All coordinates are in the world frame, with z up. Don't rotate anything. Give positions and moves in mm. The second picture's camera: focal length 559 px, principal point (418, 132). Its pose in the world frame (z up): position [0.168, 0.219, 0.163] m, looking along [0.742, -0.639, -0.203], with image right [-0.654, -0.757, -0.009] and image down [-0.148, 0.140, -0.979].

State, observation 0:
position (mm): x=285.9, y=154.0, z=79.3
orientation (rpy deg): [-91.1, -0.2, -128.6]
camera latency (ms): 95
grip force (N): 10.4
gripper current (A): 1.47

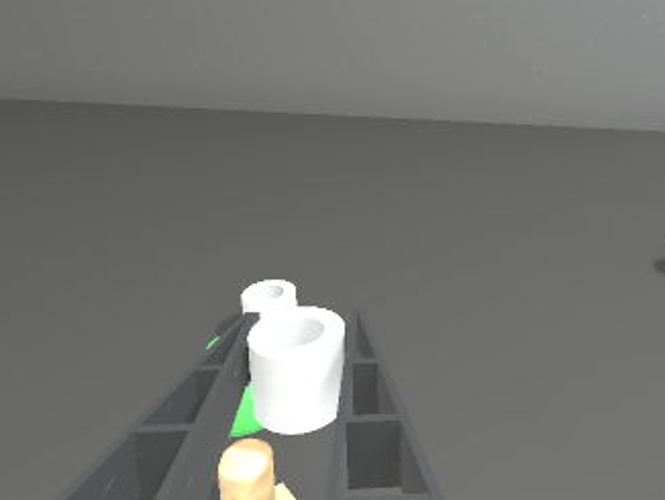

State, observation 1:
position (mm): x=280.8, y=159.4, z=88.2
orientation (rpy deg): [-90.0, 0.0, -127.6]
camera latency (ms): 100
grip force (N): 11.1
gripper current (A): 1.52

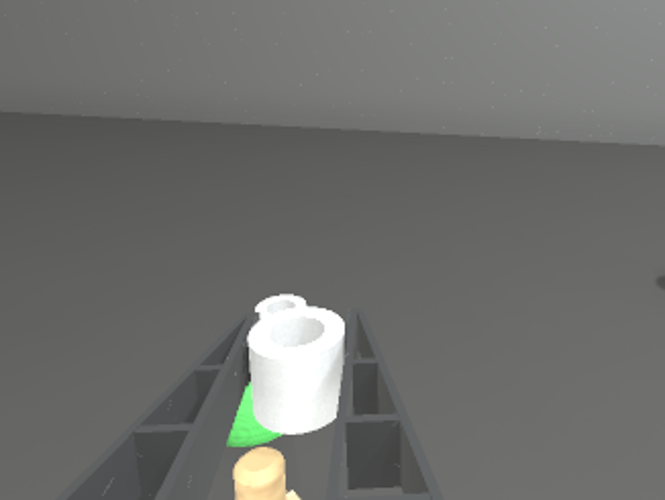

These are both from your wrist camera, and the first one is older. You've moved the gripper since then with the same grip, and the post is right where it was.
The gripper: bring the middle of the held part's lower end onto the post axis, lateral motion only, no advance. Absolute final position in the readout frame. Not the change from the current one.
x=286.3, y=168.4, z=88.2
